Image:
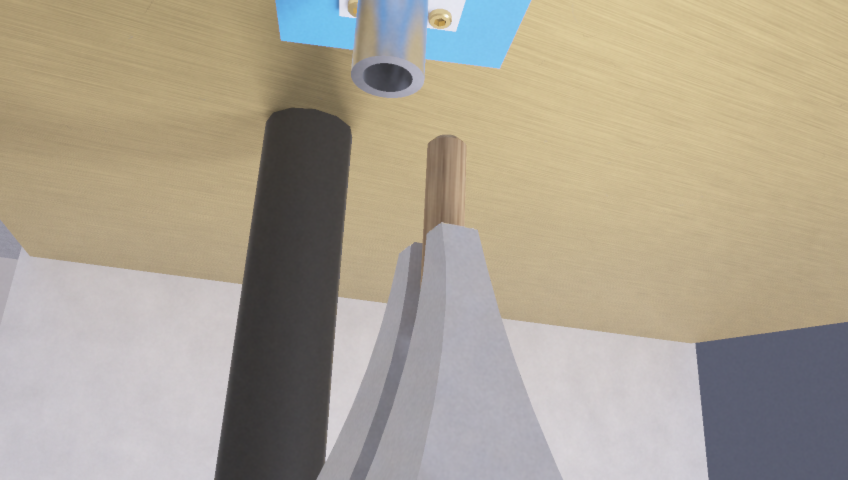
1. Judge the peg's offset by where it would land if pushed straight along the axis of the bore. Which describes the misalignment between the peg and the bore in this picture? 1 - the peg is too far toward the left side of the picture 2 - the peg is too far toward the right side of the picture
2

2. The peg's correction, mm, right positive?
-13.6 mm

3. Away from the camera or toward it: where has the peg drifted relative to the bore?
Away from it

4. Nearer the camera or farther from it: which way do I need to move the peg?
Nearer the camera.
